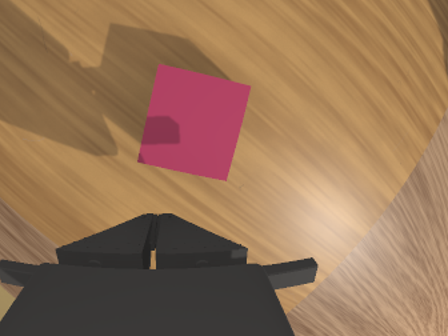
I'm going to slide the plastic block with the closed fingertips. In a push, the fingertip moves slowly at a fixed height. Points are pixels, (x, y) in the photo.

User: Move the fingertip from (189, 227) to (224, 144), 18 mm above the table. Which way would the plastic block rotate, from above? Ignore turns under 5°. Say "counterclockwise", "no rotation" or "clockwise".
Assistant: counterclockwise
